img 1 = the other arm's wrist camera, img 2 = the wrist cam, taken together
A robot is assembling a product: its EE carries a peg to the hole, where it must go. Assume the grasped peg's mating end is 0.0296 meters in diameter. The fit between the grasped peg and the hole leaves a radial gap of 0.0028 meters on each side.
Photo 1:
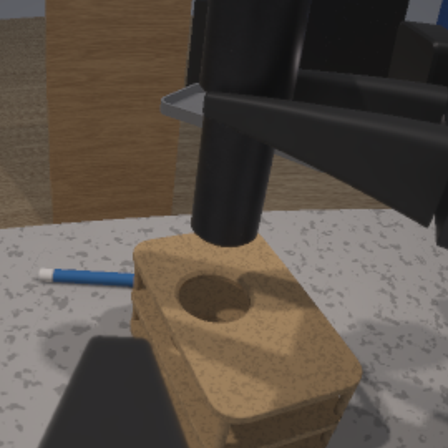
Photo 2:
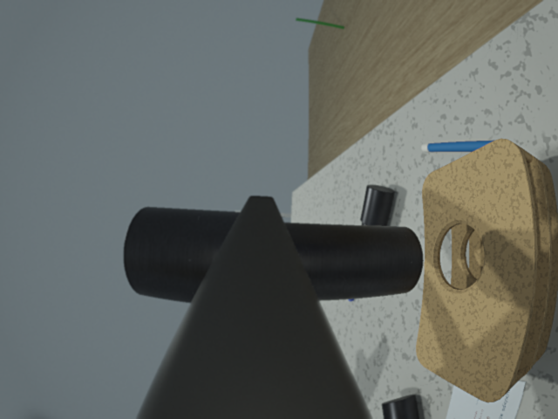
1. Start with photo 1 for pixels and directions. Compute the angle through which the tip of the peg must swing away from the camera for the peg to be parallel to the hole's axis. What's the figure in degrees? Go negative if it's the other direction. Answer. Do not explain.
0.1
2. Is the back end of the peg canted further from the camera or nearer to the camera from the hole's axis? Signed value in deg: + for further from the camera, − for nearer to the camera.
0.1
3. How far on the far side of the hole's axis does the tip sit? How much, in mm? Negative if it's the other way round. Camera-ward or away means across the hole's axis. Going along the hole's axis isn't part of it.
0
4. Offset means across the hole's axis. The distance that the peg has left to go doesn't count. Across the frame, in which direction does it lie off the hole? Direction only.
left
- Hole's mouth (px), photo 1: (215, 294)
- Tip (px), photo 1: (223, 230)
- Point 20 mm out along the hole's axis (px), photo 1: (220, 261)
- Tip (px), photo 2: (405, 259)
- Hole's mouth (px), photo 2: (456, 257)
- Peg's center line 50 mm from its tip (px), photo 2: (294, 262)
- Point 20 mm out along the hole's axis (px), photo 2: (432, 259)
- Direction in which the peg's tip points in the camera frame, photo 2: [1.00, 0.05, 0.08]
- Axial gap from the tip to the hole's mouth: 37 mm
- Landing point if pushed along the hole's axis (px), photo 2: (455, 255)
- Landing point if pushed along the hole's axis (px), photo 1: (212, 294)
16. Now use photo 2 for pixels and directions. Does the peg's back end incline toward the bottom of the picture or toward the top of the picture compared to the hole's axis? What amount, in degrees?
Up, 0.1 degrees
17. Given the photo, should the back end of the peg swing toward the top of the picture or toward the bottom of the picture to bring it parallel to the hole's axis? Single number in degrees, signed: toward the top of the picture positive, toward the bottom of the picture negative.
-0.1
